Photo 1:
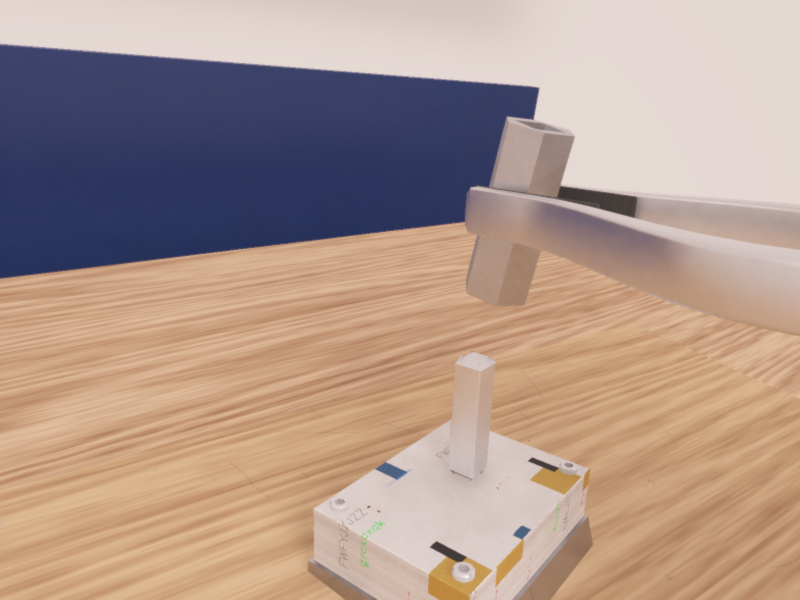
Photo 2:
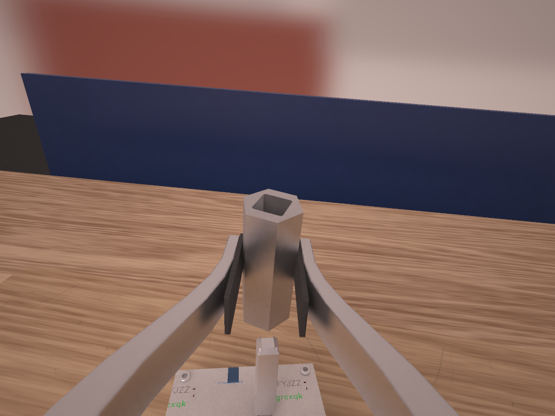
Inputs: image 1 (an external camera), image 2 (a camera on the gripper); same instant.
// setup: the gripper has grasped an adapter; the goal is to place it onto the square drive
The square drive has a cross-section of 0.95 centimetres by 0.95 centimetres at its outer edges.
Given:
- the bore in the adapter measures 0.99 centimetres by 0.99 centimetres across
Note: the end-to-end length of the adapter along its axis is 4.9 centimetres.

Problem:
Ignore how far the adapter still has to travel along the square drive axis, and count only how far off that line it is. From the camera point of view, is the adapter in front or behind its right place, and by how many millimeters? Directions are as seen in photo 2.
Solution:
In front, 6.2 mm

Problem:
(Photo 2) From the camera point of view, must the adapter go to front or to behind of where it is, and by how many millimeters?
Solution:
To behind, 6.2 mm

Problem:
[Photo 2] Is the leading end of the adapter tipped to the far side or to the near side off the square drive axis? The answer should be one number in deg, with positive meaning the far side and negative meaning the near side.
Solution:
11

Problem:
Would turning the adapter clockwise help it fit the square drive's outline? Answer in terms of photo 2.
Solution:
No.
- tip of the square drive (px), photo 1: (475, 356)
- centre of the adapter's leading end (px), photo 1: (494, 292)
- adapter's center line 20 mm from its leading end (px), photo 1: (511, 228)
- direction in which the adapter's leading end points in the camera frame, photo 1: [-0.19, 0.89, 0.42]
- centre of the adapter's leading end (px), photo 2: (265, 309)
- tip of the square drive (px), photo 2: (267, 342)
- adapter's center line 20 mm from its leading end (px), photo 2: (267, 272)
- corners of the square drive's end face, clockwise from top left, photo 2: (258, 336), (275, 335), (277, 349), (259, 350)
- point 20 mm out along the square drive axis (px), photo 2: (269, 305)
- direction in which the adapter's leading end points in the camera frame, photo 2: [-0.07, 0.84, 0.54]
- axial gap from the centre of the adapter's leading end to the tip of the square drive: 22.7 mm
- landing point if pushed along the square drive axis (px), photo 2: (263, 353)
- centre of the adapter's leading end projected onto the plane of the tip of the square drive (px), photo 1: (488, 364)
